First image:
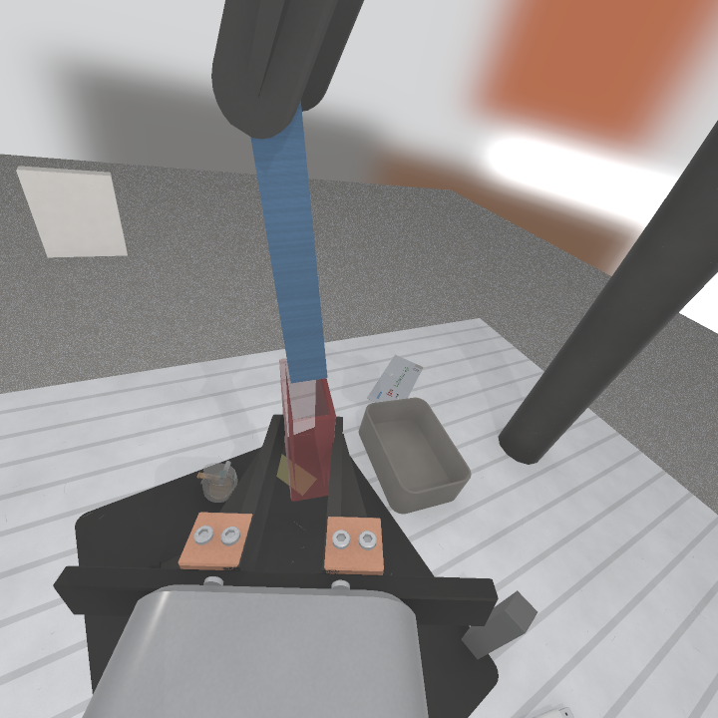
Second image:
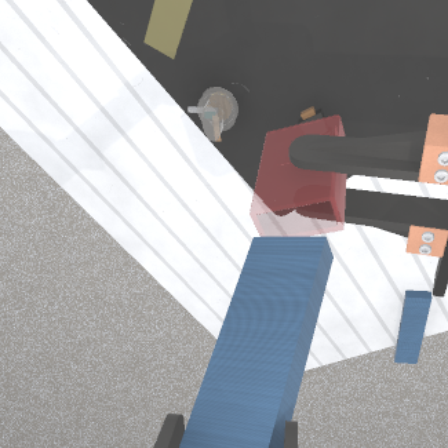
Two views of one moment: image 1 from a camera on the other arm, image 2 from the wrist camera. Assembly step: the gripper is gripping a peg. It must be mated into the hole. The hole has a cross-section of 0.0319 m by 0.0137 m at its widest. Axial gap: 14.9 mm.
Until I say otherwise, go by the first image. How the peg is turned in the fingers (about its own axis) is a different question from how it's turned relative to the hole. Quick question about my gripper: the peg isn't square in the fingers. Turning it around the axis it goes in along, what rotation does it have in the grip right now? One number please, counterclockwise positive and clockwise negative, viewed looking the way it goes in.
20°
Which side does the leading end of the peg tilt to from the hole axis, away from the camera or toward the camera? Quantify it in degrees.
10 degrees toward
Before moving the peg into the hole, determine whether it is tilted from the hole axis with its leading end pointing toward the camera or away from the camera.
Toward
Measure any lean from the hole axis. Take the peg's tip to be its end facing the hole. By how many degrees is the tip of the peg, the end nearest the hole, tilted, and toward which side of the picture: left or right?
6° to the right
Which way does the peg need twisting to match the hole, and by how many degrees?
Counterclockwise, 2°
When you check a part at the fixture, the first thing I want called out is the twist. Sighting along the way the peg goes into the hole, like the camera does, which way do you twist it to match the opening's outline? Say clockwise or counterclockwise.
counterclockwise
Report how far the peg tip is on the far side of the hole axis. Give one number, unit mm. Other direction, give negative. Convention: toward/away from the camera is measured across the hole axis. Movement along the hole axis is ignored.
0
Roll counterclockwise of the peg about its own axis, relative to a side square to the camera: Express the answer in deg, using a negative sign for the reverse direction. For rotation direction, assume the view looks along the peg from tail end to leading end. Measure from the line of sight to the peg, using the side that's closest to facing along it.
1
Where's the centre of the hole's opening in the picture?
x=305, y=386
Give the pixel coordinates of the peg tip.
x=305, y=358
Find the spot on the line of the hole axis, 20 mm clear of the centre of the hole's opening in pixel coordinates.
x=305, y=348
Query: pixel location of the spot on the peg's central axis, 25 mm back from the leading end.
x=297, y=296
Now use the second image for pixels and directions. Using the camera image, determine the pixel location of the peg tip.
x=293, y=246
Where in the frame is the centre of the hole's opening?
x=296, y=221
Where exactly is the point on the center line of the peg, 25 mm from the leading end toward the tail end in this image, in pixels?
x=277, y=298
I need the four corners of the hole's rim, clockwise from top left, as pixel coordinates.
x=255, y=215, x=329, y=201, x=337, y=226, x=267, y=239
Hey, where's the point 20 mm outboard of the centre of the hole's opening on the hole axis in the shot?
x=292, y=255
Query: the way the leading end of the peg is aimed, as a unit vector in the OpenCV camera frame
[0.25, -0.87, 0.43]
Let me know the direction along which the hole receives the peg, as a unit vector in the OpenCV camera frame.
[0.10, -0.82, 0.56]
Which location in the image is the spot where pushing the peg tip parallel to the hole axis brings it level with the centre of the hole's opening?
x=296, y=221
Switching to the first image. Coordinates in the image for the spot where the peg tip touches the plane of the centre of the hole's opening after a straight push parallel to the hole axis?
x=305, y=386
